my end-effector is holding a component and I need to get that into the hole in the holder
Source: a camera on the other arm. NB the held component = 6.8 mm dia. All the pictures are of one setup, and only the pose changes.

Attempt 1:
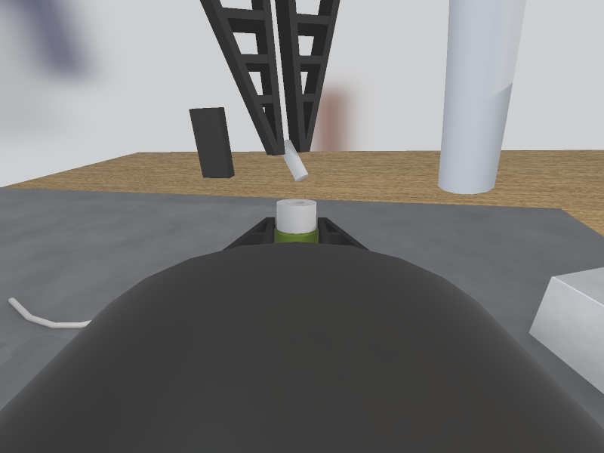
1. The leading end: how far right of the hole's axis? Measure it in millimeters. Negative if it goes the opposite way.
2.7
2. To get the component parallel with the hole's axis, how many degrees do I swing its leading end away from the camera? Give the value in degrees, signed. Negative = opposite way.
17
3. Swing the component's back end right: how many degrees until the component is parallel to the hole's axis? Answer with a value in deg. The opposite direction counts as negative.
28
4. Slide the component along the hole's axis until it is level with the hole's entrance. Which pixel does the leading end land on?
x=301, y=204

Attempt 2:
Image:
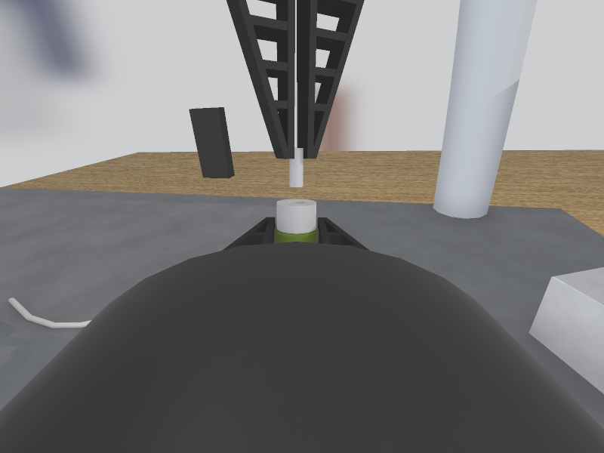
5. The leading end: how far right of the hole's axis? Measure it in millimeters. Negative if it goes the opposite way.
-0.2
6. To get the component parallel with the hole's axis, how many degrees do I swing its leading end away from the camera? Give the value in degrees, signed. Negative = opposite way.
0
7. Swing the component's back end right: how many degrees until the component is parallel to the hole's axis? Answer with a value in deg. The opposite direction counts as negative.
0
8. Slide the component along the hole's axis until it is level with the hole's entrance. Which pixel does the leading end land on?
x=296, y=202

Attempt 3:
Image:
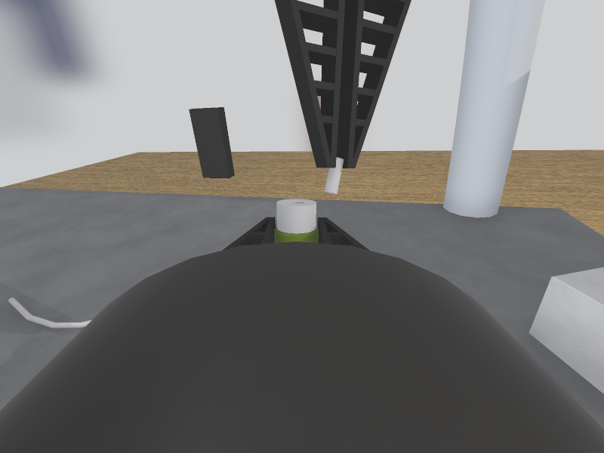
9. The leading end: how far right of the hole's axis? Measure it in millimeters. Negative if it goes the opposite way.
18.0
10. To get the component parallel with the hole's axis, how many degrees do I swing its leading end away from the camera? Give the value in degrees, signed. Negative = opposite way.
12
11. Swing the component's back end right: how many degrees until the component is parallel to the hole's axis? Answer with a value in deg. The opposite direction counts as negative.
-10
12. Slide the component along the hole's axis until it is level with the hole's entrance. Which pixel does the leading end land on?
x=330, y=199

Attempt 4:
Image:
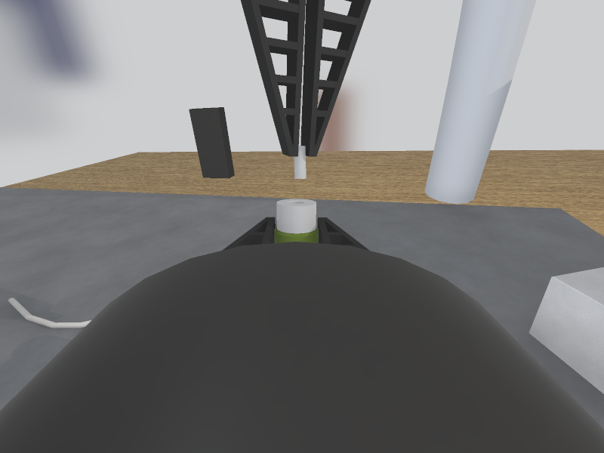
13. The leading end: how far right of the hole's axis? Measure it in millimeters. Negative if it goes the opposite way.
2.2
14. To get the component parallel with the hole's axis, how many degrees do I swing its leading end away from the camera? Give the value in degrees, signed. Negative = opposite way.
5
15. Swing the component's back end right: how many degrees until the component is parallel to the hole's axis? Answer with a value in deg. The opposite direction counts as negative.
2
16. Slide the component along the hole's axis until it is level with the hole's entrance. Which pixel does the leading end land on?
x=300, y=194

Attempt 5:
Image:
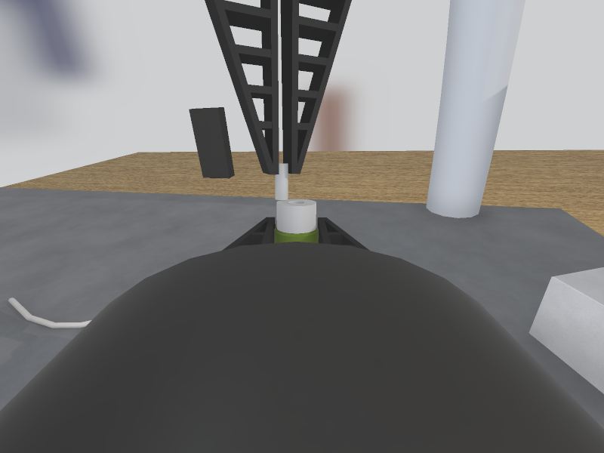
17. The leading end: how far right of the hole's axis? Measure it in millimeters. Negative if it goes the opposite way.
-7.8
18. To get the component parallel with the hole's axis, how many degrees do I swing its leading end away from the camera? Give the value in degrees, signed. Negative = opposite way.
3
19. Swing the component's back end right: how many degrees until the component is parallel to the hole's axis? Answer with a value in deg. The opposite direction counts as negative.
-1
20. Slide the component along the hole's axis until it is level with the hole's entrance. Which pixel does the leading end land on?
x=281, y=199

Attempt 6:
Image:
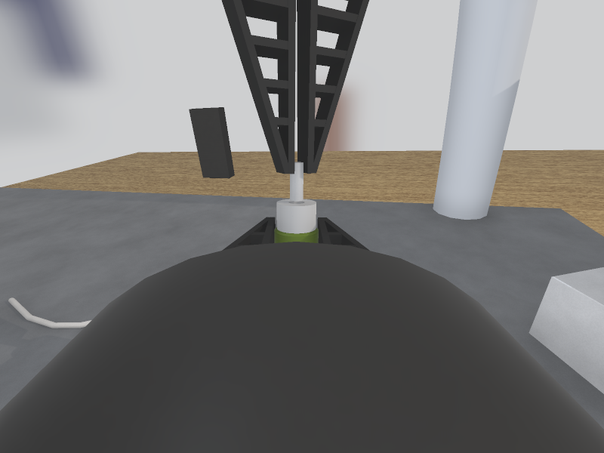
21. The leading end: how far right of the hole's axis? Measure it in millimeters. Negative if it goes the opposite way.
0.0
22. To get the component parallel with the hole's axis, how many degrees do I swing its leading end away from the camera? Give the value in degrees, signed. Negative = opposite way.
0
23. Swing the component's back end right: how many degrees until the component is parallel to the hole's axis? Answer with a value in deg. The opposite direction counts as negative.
0
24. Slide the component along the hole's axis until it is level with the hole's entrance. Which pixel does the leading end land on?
x=296, y=202

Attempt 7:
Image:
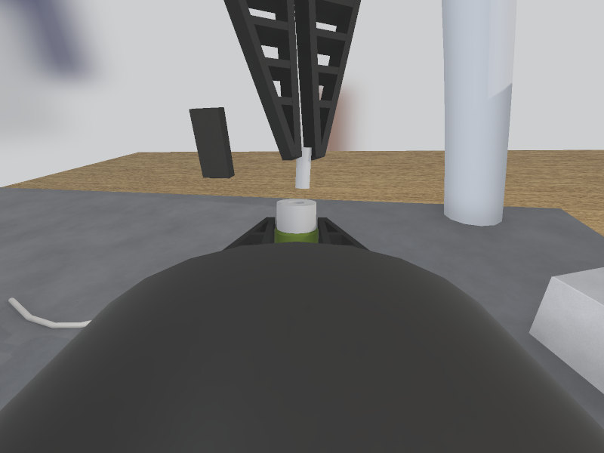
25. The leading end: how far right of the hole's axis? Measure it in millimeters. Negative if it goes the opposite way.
2.9
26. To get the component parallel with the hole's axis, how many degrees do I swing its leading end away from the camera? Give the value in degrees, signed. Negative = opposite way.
-1
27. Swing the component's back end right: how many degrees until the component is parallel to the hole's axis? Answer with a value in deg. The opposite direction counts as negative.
-2
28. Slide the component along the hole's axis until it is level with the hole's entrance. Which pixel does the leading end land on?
x=302, y=204

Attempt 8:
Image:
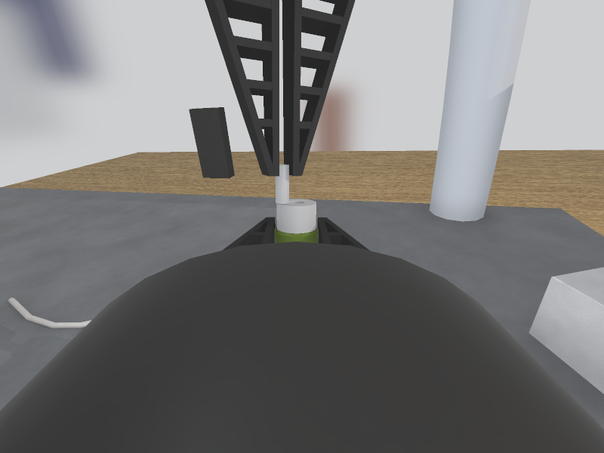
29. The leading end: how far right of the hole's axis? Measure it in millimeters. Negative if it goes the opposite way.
-7.2
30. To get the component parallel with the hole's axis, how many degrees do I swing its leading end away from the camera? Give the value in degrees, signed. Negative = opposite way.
1
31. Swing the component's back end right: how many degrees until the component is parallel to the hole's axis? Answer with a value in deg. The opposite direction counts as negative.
0
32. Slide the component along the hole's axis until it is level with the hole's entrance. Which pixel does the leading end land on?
x=282, y=203
